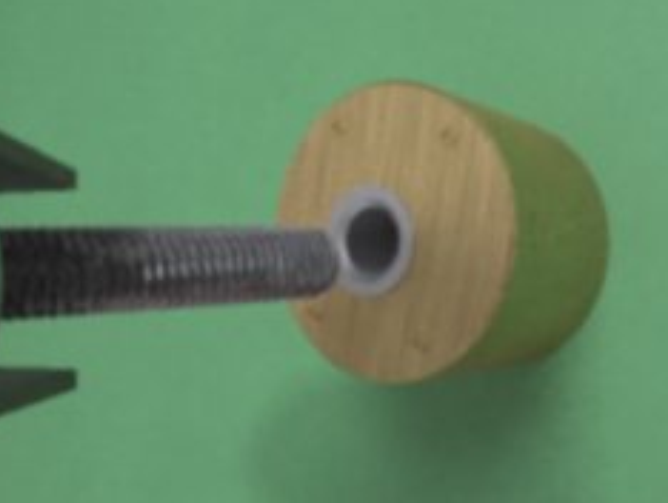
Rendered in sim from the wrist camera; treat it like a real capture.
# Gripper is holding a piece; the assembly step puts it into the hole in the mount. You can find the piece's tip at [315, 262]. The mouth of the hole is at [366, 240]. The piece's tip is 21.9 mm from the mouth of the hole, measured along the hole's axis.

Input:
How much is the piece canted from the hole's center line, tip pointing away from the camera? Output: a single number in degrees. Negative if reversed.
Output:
0

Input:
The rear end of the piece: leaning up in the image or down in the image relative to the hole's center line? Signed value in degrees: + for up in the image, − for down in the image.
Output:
-3

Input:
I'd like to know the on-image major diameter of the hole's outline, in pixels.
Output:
69

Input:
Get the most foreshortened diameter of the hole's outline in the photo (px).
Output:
54

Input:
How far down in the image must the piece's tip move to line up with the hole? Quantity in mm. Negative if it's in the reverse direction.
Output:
-5.9

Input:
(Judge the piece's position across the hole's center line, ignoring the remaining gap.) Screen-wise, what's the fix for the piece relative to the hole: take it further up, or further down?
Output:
Take it further up on the screen.

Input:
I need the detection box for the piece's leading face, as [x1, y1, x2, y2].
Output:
[292, 229, 340, 294]

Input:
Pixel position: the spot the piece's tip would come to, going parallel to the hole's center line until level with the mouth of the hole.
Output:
[373, 265]

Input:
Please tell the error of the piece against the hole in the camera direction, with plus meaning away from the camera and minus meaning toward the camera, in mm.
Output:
-2.6 mm

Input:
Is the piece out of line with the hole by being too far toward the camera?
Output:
Yes
